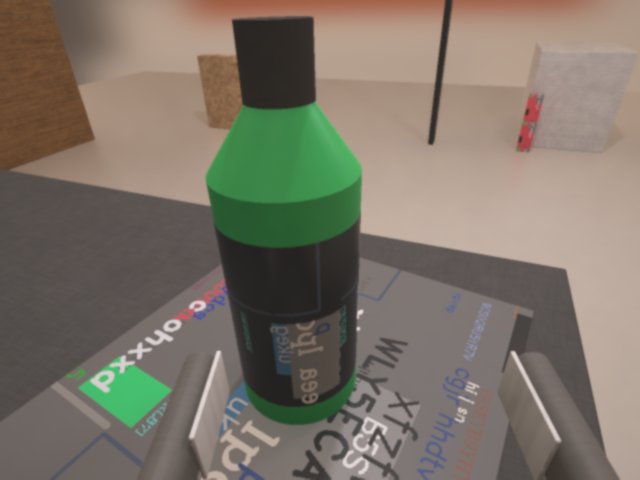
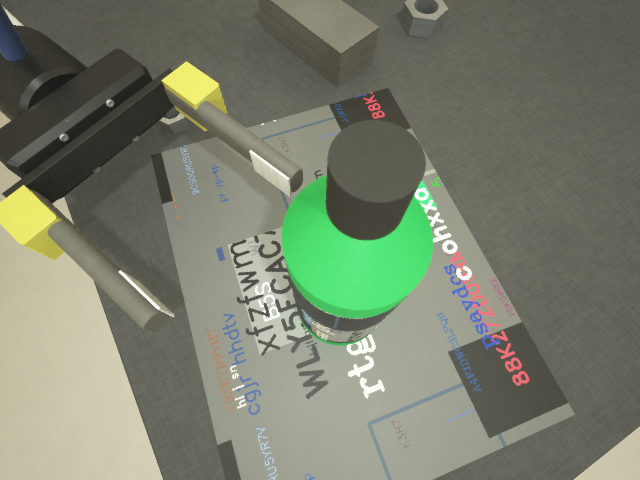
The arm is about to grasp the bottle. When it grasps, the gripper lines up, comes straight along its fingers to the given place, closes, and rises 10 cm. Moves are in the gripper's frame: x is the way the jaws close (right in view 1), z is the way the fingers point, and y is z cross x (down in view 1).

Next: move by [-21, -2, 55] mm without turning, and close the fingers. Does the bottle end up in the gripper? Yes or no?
Yes

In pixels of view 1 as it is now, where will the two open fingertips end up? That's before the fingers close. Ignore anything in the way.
[208, 274] and [414, 273]
